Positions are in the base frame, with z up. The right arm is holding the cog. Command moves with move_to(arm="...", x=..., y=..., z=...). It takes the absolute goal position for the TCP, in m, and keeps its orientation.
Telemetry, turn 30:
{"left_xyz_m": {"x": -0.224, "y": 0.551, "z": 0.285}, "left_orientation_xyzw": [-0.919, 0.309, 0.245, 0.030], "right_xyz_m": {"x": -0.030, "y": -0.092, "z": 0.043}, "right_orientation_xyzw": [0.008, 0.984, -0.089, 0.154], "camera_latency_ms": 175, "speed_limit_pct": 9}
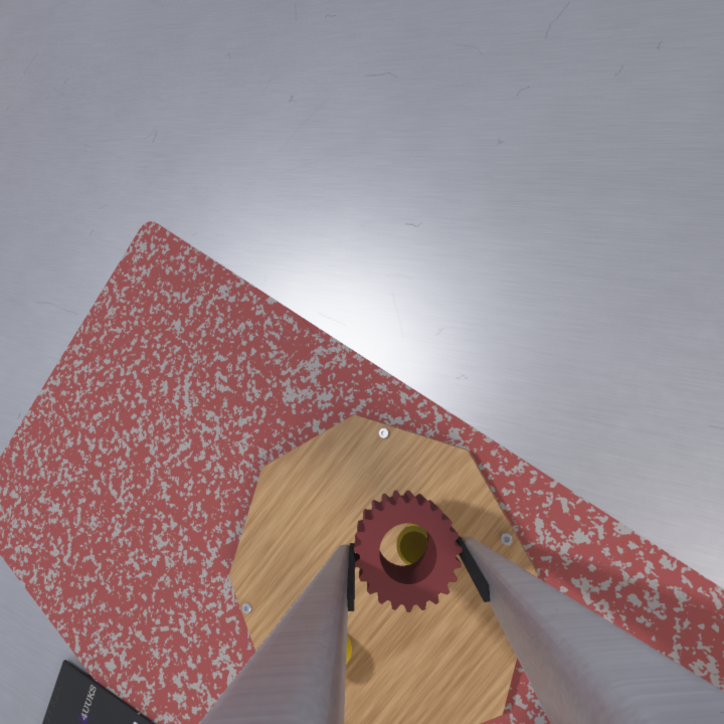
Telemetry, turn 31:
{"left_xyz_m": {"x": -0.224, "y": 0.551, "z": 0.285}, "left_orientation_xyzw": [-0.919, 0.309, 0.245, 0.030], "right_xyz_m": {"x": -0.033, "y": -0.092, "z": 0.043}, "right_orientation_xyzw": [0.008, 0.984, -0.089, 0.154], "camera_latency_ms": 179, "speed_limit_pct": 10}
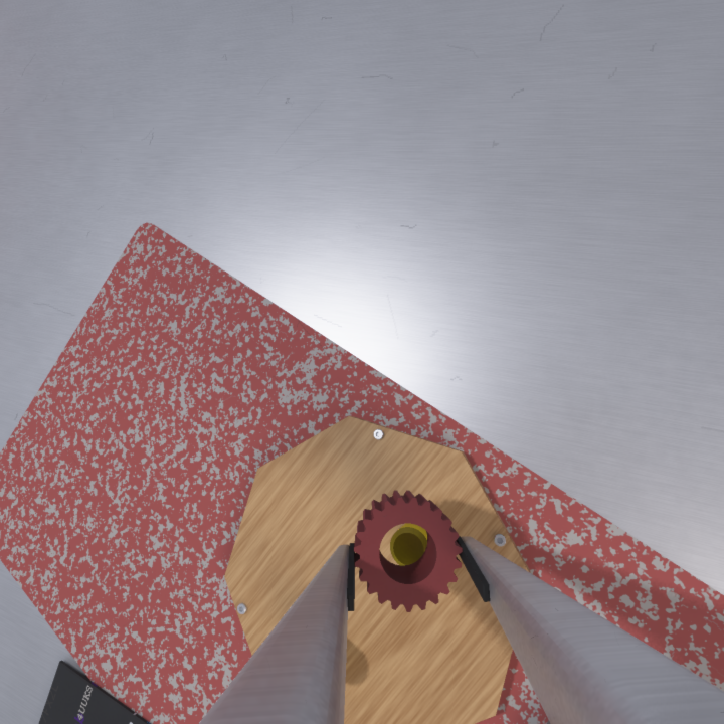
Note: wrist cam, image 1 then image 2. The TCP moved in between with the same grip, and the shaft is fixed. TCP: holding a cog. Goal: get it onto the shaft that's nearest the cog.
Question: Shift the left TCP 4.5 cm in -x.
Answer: move_to(arm="left", x=-0.269, y=0.551, z=0.285)
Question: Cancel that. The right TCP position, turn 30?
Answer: {"x": -0.030, "y": -0.092, "z": 0.043}
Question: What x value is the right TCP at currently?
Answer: -0.033
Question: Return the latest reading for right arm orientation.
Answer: [0.008, 0.984, -0.089, 0.154]
